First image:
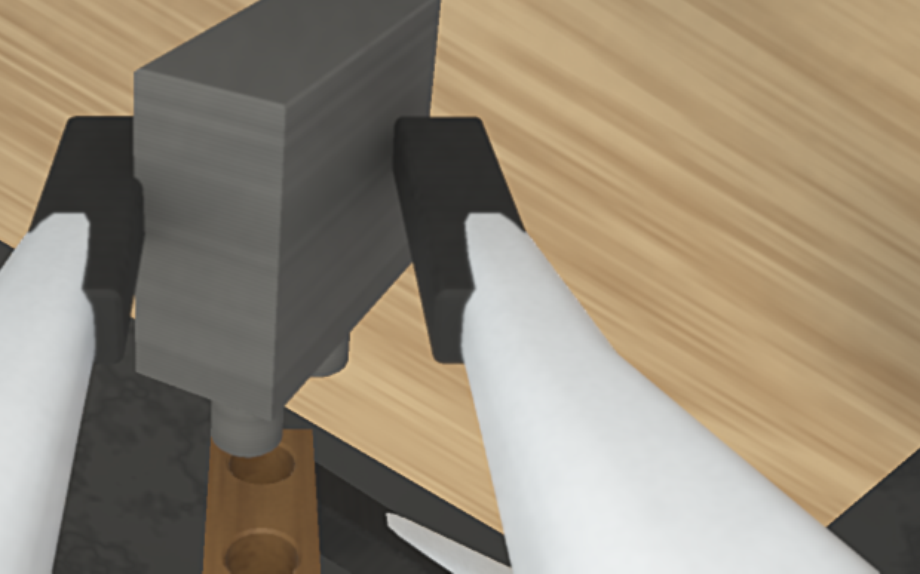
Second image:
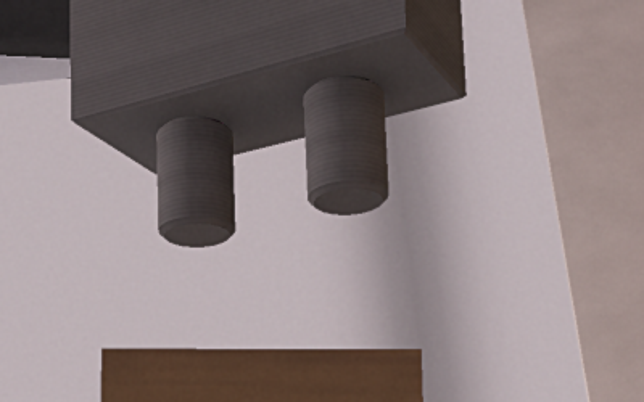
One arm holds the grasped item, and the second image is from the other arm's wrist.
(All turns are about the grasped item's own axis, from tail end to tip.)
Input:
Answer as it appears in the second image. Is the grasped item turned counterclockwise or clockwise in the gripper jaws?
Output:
counterclockwise
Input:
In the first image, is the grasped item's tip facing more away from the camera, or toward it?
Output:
away
